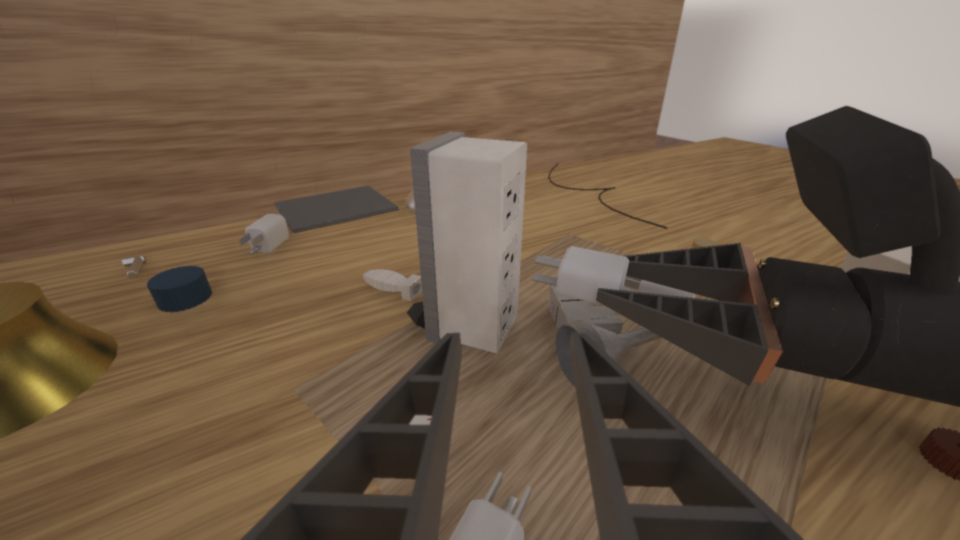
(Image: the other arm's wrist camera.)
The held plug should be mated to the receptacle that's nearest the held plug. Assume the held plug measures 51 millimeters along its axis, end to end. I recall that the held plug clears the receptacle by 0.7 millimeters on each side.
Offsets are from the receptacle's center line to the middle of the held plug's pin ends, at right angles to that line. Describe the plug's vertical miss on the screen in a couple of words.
Too far up

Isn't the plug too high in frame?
Yes

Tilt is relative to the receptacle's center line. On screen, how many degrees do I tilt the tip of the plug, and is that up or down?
2°, down
